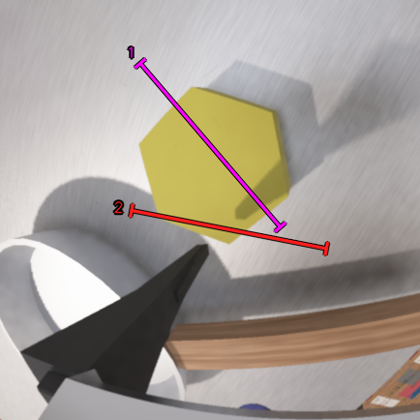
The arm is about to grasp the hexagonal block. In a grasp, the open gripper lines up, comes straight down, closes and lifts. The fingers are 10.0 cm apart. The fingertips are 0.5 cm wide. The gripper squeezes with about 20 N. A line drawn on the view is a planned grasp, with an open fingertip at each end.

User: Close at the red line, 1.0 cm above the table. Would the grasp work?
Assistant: No.
